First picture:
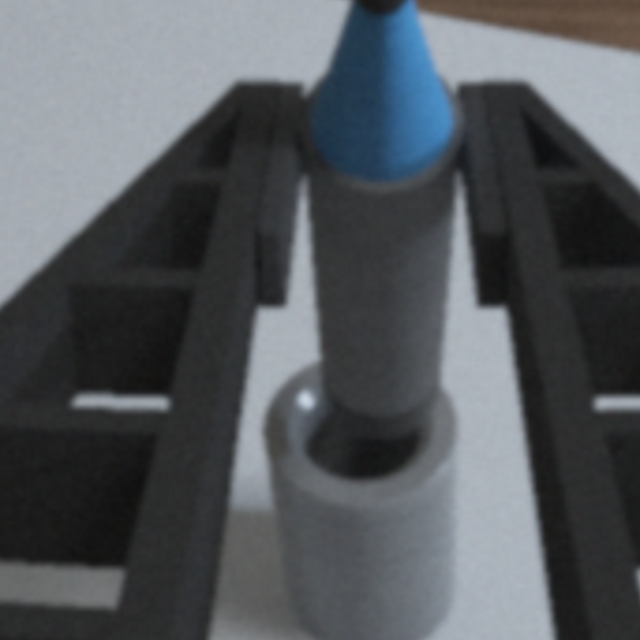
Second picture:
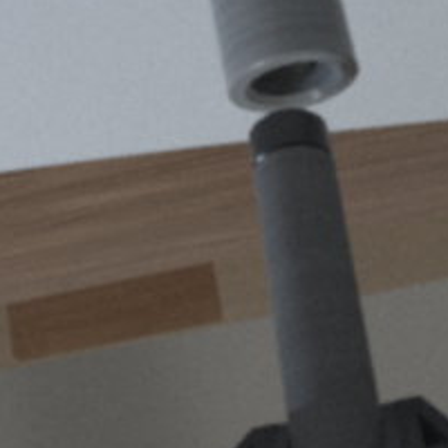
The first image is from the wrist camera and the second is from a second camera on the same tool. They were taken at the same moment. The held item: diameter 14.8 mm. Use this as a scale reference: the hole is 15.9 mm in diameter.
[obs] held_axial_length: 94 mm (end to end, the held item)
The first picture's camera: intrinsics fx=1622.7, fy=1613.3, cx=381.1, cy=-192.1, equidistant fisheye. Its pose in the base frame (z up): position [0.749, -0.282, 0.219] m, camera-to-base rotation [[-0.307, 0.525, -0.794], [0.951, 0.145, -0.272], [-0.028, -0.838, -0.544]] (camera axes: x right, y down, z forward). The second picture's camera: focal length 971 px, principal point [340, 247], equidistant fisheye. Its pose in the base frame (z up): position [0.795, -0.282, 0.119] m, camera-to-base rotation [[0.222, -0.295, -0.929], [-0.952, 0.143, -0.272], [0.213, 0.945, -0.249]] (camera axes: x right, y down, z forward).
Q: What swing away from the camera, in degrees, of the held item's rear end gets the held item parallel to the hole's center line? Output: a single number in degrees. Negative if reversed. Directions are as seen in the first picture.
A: 15

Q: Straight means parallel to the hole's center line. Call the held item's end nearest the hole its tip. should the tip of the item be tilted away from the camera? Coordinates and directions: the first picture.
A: no

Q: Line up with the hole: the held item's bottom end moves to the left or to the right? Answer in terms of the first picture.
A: left

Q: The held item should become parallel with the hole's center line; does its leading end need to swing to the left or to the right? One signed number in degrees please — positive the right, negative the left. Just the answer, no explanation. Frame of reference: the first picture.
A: 1

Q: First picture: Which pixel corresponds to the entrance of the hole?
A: [360, 425]

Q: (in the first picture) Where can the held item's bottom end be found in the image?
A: [381, 388]

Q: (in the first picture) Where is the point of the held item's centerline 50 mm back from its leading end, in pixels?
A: [381, 207]

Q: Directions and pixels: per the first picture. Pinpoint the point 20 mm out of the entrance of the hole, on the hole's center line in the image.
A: [354, 332]

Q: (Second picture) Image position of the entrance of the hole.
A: [293, 84]

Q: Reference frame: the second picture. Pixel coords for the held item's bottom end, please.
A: [287, 129]

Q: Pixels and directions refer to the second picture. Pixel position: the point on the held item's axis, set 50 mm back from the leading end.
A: [328, 379]

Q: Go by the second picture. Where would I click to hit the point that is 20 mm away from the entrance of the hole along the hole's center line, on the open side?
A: [315, 182]

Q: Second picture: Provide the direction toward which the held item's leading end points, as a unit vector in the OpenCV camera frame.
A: [-0.16, -0.86, 0.49]

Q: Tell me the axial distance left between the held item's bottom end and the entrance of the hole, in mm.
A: 8.7 mm

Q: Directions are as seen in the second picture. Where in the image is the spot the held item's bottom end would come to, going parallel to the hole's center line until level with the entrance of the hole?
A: [278, 87]

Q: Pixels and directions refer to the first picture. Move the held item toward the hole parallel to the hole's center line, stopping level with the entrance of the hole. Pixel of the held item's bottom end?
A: [383, 426]

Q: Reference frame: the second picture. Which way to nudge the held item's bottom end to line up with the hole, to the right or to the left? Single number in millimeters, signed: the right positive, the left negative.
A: 2.9

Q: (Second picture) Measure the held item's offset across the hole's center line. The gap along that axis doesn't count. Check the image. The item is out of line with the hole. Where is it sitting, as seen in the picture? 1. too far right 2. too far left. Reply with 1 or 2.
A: 2

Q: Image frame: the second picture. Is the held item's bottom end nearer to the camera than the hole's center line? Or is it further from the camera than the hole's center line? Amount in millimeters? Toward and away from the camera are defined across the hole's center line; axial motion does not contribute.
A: nearer, 0.1 mm
